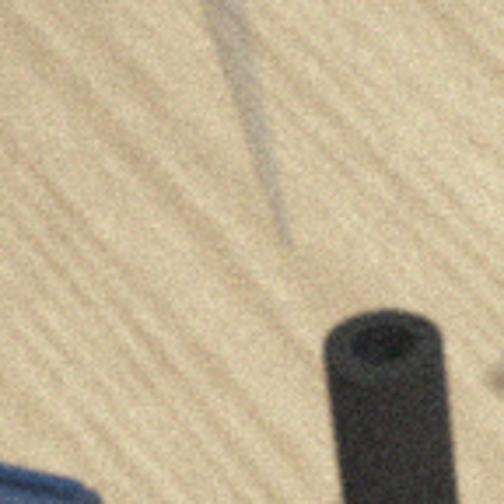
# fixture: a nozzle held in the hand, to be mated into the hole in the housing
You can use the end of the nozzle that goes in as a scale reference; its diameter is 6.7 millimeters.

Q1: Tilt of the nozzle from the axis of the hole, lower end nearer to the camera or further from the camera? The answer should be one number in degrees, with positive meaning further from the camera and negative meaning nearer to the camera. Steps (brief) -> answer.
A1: Lower end at [287, 245]
20 mm back along its center line: [244, 84]
If it were straight, that would be at [267, 93]
The difference has a component of 15.2 px further from the camera
At about 4.66 px/mm, that's 15.2 / 4.66 = 3.3 mm
Its tail end leans asin(3.3 / 20) = 9° that way, so its lower end points nearer to the camera
Answer: -9
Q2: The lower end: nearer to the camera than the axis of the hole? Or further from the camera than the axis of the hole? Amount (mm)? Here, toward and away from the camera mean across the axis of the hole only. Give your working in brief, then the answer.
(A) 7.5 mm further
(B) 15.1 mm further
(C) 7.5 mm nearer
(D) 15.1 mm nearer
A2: Lower end at [287, 245], hole at [382, 344]
Gap along the axis ≈ 20.5 mm
Pushed straight in, it lands at [306, 389]
Its miss has a component of 36.2 px nearer to the camera
Scale that way ≈ 4.82 px/mm
Offset = 36.2 / 4.82 = 7.5 mm
Answer: C
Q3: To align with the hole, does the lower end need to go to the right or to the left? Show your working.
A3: Lower end at [287, 245], hole at [382, 344]
Gap along the axis ≈ 20.5 mm
Pushed straight in, it lands at [306, 389]
Its miss has a component of 80.7 px to the left
Scale that way ≈ 8.28 px/mm
Offset = 80.7 / 8.28 = 9.7 mm
Answer: Right
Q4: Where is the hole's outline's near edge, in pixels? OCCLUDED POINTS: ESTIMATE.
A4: [385, 363]
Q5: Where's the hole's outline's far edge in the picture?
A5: [379, 324]
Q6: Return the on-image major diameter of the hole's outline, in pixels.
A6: 68 px
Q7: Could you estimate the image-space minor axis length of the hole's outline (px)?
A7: 39 px
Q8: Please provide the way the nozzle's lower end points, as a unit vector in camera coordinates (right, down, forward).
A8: [0.18, 0.80, 0.57]
